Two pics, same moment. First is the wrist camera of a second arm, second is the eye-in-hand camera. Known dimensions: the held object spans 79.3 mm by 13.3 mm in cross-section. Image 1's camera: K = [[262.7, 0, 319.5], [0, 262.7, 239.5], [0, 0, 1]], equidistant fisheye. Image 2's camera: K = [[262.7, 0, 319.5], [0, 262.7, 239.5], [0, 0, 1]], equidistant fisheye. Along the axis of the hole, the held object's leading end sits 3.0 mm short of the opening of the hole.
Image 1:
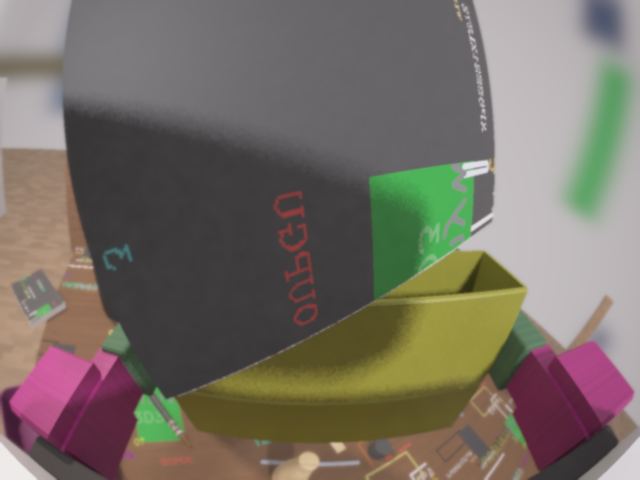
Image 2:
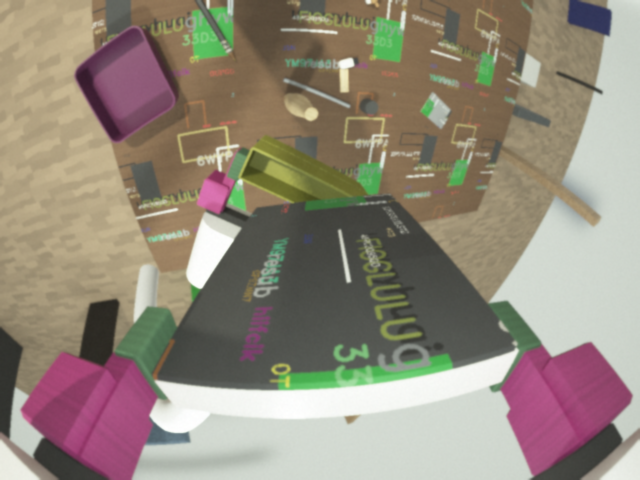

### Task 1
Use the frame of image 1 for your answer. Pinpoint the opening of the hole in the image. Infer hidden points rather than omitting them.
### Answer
(328, 273)

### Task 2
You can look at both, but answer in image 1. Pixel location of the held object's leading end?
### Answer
(384, 270)

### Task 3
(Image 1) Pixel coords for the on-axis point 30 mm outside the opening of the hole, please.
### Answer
(330, 114)

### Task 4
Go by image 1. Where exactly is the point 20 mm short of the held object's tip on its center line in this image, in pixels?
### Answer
(380, 158)

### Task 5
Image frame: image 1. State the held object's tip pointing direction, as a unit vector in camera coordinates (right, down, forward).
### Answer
[0.11, 0.93, 0.34]

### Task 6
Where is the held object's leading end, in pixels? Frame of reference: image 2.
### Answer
(324, 209)

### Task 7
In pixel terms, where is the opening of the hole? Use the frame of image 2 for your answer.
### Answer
(312, 194)

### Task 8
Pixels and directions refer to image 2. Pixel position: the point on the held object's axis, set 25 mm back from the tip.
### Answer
(324, 225)

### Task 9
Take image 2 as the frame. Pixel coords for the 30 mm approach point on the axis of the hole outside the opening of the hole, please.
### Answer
(314, 216)

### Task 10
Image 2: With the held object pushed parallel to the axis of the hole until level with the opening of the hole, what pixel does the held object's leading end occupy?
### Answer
(323, 207)

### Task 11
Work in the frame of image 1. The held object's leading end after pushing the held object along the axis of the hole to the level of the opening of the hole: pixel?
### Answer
(383, 283)

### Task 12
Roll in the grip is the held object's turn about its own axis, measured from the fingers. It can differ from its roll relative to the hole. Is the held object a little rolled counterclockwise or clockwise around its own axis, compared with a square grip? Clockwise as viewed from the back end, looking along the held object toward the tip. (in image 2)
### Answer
counterclockwise

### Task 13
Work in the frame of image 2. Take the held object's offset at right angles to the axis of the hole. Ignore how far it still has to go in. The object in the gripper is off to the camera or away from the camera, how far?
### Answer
Away from the camera, 9.6 mm.

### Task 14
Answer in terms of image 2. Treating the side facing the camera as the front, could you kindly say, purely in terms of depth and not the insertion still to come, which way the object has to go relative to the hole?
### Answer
Toward the front

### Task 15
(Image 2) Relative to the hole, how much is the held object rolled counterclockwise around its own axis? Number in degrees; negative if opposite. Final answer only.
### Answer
35

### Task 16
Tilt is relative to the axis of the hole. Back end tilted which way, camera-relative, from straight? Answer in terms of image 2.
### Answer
Toward the camera.

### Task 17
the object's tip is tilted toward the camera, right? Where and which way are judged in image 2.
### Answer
no

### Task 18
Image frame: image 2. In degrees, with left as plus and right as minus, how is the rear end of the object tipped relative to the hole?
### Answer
+3°
